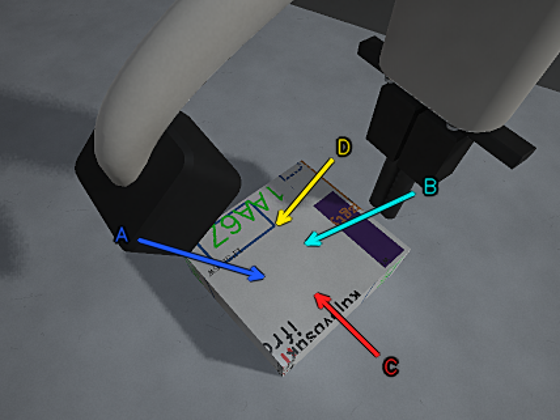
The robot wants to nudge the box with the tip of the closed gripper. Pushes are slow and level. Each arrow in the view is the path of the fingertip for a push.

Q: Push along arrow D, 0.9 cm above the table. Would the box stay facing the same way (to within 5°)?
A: No
